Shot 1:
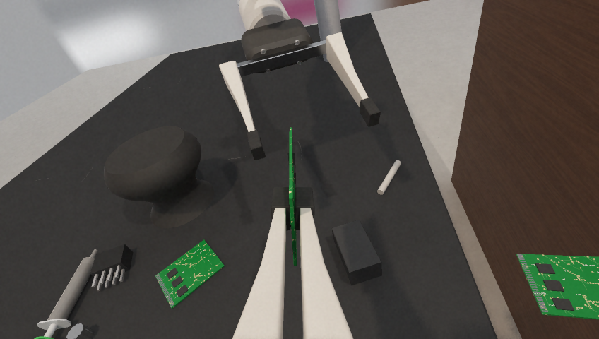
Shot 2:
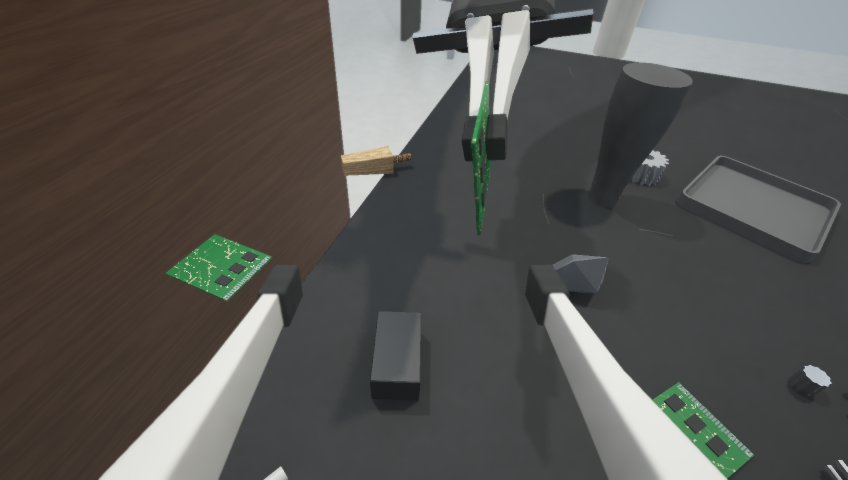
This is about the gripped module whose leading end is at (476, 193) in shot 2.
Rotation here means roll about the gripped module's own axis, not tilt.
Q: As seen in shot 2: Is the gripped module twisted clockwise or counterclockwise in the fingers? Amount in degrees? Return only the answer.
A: Clockwise, 2 degrees
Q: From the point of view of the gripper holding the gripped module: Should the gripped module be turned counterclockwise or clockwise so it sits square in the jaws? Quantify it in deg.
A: Clockwise, 2 degrees
